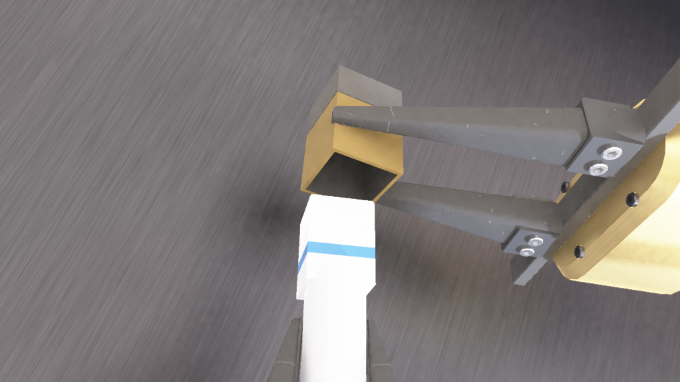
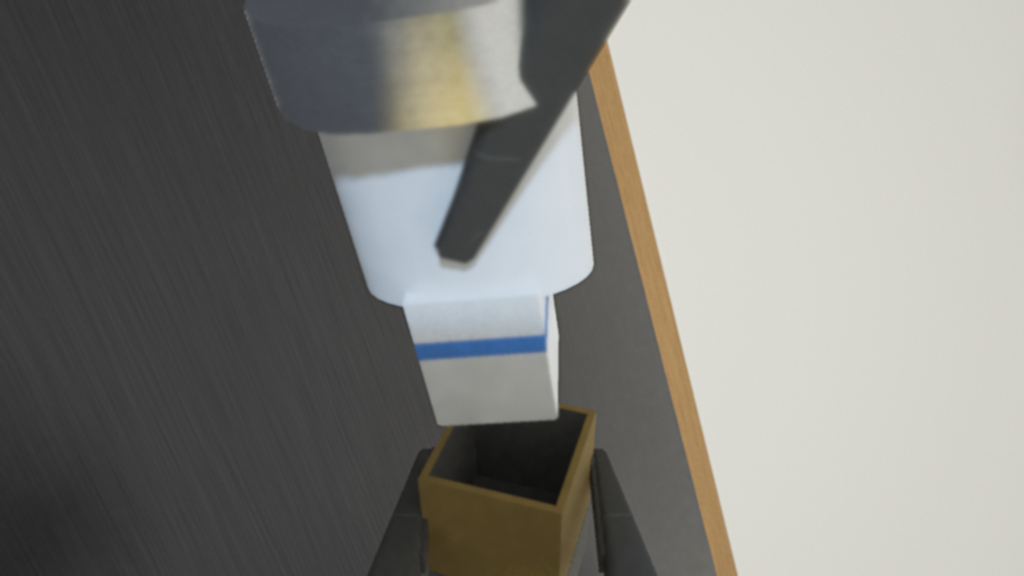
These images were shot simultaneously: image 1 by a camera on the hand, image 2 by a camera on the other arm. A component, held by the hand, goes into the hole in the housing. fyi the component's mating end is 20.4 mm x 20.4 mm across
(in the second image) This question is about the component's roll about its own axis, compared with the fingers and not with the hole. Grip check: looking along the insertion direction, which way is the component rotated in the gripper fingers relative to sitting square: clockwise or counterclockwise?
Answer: Clockwise
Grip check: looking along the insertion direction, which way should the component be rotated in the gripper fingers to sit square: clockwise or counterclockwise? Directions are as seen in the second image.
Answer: Counterclockwise
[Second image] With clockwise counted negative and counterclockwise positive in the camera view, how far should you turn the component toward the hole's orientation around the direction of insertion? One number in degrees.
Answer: -14°
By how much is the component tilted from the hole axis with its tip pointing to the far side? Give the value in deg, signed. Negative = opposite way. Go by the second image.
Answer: 3
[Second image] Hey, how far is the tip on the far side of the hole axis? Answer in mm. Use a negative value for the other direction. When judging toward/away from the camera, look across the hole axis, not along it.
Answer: 4.0
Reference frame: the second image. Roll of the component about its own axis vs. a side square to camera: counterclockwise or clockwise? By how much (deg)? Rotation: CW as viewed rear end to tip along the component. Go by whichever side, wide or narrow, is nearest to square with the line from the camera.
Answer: 12 degrees clockwise
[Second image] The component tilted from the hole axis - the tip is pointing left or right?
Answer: right
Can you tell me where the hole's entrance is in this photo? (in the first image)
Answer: (350, 182)
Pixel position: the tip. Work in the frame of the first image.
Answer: (336, 211)
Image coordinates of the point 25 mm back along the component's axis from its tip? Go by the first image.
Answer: (334, 284)
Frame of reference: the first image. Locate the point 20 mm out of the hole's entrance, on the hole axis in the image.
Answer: (347, 232)
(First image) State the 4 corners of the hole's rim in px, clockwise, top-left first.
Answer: (334, 151), (397, 174), (364, 209), (305, 189)
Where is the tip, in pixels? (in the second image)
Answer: (501, 381)
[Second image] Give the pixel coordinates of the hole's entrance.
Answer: (511, 443)
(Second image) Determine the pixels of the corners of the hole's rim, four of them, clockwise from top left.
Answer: (472, 389), (587, 413), (556, 506), (428, 475)
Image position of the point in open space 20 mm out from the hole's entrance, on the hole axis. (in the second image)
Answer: (510, 359)
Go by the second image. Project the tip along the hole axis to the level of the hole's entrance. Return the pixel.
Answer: (502, 427)
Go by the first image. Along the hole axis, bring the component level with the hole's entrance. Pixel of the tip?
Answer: (338, 183)
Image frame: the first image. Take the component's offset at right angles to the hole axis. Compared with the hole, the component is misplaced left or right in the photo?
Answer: Left
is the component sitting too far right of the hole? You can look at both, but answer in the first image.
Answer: no
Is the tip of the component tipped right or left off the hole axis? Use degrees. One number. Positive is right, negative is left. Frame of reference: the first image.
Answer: -2
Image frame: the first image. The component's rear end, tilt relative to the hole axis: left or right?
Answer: right
